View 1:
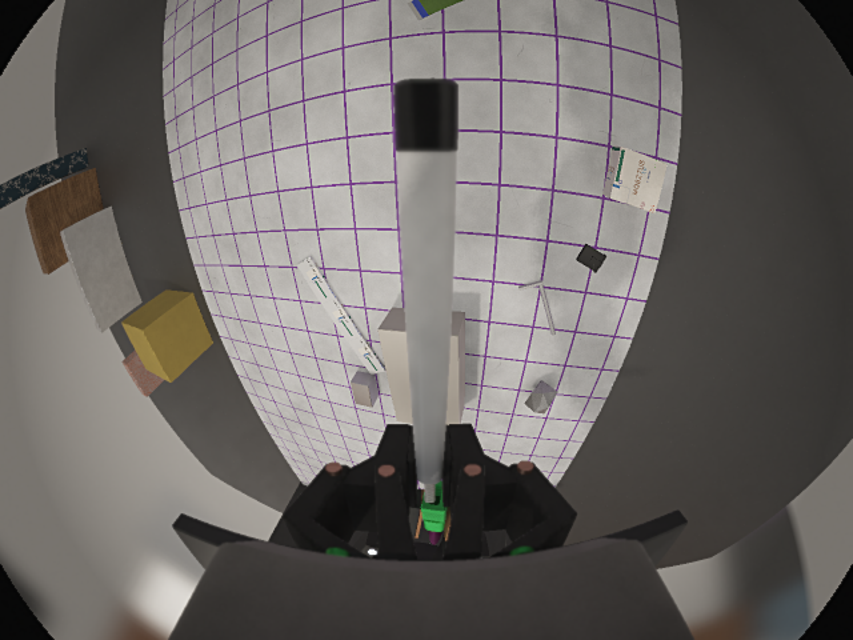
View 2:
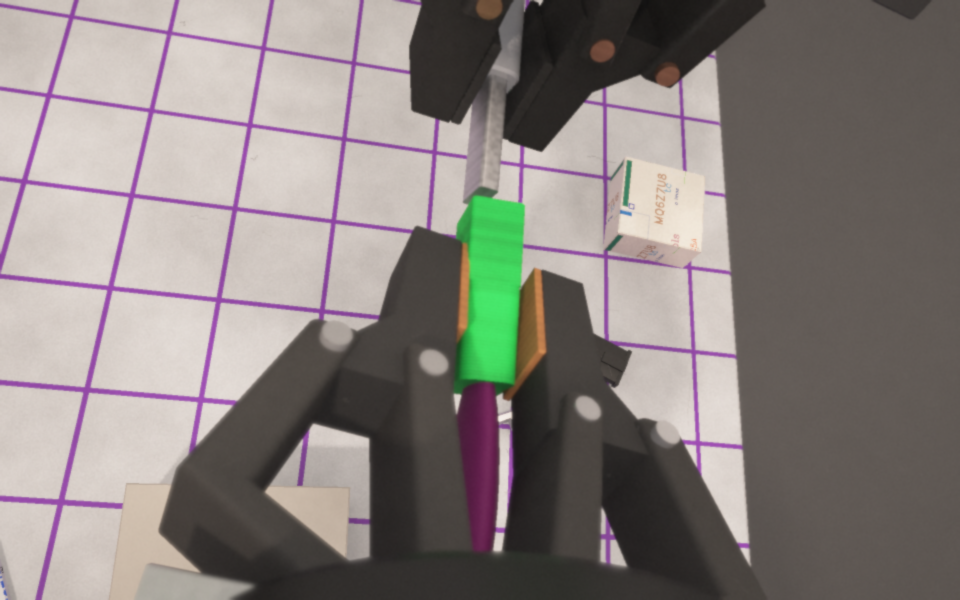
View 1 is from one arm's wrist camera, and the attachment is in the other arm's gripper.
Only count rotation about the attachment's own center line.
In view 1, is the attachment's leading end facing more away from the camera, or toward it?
Toward
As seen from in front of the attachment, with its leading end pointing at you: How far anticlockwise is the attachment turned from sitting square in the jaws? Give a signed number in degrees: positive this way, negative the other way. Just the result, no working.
-6
